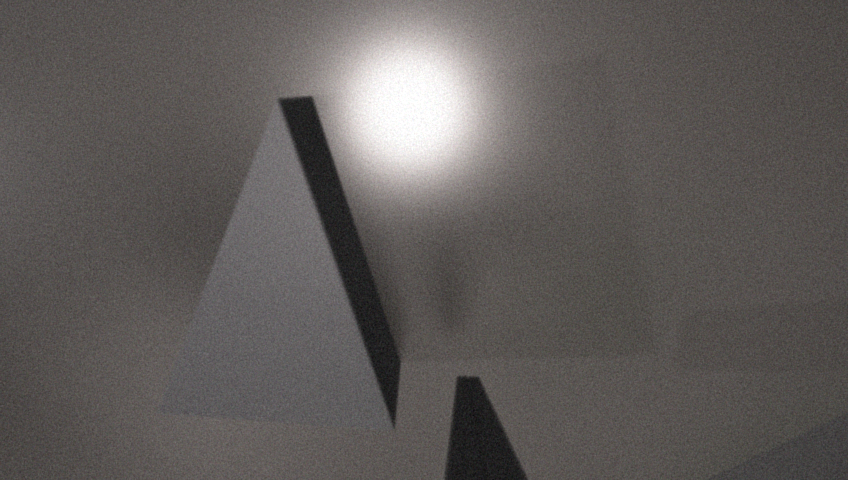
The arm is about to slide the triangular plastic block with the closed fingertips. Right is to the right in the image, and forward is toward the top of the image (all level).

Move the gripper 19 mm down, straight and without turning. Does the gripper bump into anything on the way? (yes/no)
no

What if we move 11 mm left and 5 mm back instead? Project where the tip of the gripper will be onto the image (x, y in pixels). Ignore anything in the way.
(417, 424)
